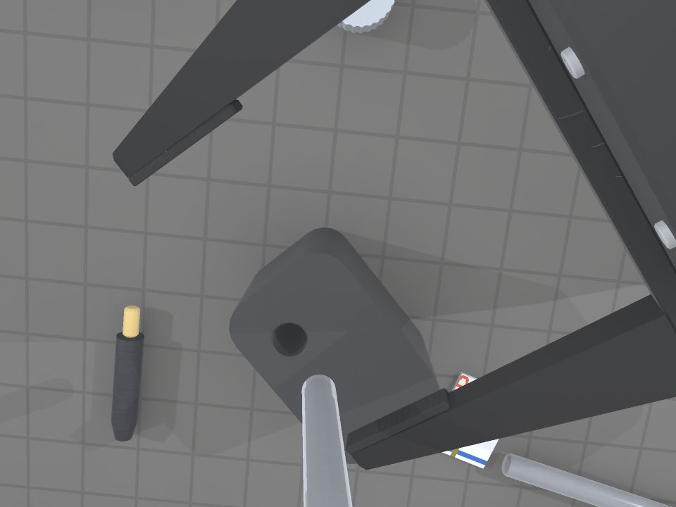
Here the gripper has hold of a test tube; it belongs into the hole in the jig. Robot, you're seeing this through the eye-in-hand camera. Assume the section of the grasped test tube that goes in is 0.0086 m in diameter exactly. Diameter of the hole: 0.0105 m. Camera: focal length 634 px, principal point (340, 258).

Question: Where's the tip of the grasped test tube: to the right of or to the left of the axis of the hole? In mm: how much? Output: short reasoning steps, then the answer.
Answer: Tip at (318, 388), hole at (289, 340)
Gap along the axis ≈ 29.5 mm
Pushed straight in, it lands at (323, 347)
Its miss has a component of 34.4 px to the right
Scale that way ≈ 3.35 px/mm
Offset = 34.4 / 3.35 = 10.3 mm
Final answer: Right, 10.3 mm
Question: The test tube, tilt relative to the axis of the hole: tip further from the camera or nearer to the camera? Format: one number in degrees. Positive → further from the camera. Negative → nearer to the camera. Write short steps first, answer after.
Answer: If it were straight, the test tube would be seen about 24° from end-on
It's seen about 24° from end-on
Its rear end leans 24 - 24 = 0°
Final answer: 0
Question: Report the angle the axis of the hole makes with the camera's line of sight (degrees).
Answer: 21°
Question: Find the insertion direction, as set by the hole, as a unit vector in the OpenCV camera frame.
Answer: [0.01, -0.22, 0.98]
